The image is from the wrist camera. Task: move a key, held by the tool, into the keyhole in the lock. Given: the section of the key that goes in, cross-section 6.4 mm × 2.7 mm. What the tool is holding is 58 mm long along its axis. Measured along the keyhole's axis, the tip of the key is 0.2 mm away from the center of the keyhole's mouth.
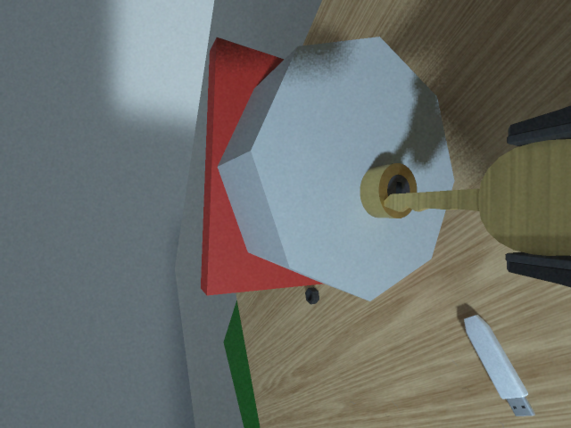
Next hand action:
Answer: Tilt the key's rear end 2° toward the camera, pivoting on its tip. Shift the key 4.6 mm up in the image and 7.0 mm away from the camera. Then push it straight in.
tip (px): (386, 203)
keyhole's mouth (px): (398, 190)
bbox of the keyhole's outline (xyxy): [395, 181, 401, 199]
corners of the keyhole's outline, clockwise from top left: (396, 181), (401, 182), (401, 199), (395, 199)
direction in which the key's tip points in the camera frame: [-0.51, -0.01, 0.86]
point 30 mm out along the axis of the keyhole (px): (484, 185)
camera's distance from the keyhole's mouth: 11.8 cm
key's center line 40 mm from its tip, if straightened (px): (513, 200)
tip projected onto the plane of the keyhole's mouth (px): (386, 203)
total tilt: 2°
